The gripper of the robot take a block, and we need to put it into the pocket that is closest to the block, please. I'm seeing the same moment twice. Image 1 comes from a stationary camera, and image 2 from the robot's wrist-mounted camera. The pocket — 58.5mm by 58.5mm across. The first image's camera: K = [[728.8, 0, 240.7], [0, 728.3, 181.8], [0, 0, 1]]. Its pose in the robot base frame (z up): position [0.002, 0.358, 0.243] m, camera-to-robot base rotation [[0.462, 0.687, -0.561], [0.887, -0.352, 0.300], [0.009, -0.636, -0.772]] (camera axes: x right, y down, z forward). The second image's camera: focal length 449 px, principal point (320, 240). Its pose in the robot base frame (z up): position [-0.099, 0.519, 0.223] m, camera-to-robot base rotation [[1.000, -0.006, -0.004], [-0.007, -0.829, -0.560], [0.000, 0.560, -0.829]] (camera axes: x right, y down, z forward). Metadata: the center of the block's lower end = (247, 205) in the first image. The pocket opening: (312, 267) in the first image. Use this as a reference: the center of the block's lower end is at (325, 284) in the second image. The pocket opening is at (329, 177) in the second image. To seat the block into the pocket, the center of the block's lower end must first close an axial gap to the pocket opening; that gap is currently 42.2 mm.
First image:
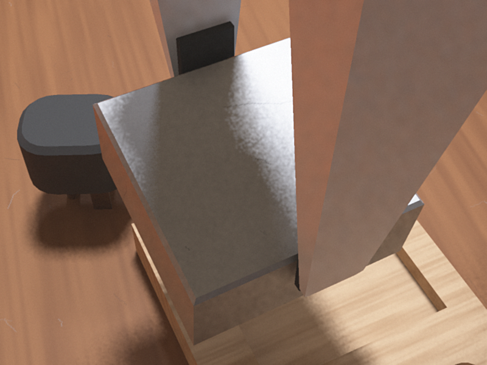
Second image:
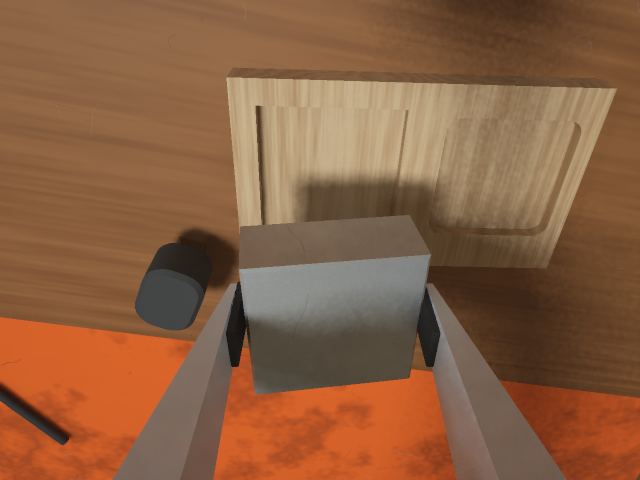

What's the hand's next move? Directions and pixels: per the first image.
Swing the block's rear end 3 degrees to the left and 6 degrees further from the camera, pivoting on its leading end. Shift the block 19.8 mm to the right and 10.9 mm further from the camera. Then slide it straight in.
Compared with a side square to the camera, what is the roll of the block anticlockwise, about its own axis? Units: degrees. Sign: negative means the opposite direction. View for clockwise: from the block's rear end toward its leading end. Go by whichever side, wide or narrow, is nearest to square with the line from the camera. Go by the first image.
33
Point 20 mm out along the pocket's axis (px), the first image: (318, 229)
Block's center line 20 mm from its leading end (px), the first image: (252, 161)
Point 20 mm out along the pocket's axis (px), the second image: (330, 200)
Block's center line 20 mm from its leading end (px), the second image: (333, 323)
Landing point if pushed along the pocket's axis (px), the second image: (324, 223)
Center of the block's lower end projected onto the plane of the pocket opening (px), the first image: (245, 291)
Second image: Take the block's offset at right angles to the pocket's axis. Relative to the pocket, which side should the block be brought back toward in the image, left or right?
Right
